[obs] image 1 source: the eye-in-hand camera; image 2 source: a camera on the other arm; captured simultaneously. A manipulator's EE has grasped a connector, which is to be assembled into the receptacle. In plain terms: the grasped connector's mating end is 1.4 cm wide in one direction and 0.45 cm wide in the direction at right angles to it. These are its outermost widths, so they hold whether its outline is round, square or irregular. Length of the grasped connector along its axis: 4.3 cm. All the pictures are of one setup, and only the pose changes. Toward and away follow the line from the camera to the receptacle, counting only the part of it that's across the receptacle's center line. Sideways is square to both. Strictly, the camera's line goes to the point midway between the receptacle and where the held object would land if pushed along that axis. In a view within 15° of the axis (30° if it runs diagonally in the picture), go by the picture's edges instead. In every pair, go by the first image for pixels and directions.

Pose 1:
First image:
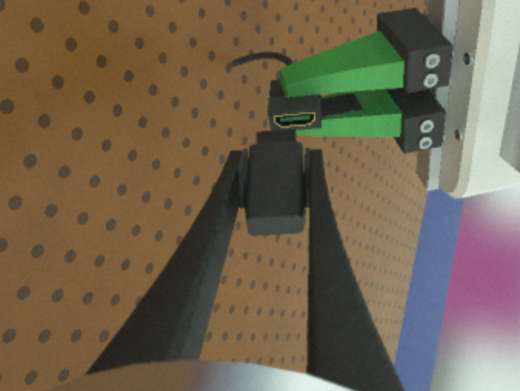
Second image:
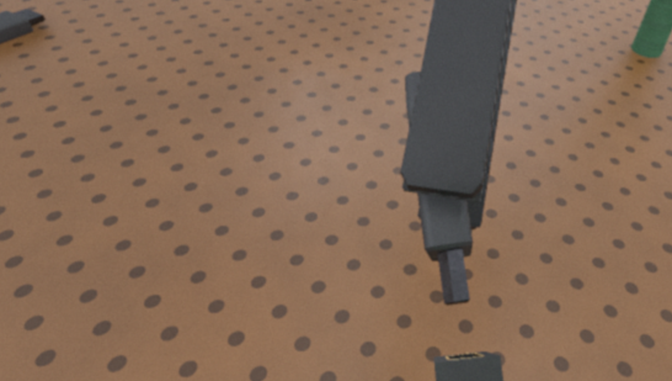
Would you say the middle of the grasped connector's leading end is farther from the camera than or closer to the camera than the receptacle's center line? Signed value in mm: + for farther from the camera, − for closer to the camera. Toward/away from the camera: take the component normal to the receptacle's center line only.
0.8
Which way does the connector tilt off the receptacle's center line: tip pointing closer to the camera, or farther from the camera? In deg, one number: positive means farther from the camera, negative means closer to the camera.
-2
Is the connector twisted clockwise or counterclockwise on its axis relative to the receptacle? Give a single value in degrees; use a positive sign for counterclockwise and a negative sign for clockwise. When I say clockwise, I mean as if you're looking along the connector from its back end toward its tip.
-4
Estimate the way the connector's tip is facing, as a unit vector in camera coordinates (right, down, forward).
[-0.04, -0.64, 0.77]

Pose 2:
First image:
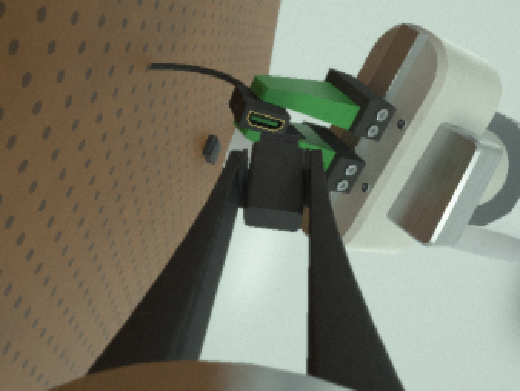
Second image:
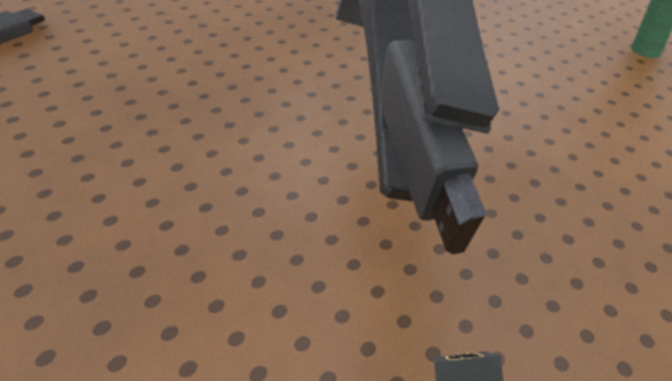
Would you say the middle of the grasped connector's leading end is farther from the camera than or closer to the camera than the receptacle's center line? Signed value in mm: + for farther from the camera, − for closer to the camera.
-1.8
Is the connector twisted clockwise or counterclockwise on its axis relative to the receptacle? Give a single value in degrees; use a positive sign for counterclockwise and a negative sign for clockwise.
15
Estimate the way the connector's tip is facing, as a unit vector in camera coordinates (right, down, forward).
[0.00, -0.56, 0.83]
